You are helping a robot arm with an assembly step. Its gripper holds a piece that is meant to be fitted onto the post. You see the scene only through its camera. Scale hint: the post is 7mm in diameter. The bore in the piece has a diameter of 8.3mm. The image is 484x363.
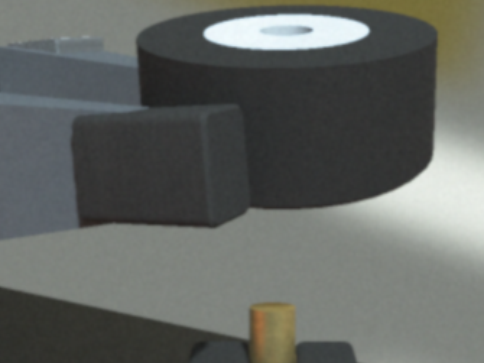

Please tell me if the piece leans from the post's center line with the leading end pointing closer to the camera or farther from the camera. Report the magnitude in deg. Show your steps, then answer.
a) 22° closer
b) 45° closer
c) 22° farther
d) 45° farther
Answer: If it were straight, the piece would be seen about 91° from end-on
It's seen about 69° from end-on
Its tail end leans 91 - 69 = 22° closer to the camera, so its leading end points farther from the camera
Answer: c
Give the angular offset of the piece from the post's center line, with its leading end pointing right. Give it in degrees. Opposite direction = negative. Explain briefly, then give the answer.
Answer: Leading end at (288, 148)
10 mm back along its center line: (287, 88)
If it were straight, that would be at (288, 86)
The difference has a component of 1.2 px left
At about 6.3 px/mm, that's 1.2 / 6.3 = 0.2 mm
Its tail end leans asin(0.2 / 10) = 1° that way, so its leading end points right
Answer: 1
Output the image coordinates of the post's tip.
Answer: (272, 306)
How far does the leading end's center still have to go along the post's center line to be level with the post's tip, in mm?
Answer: 23.8 mm
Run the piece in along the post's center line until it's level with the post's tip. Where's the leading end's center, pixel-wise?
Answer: (288, 303)
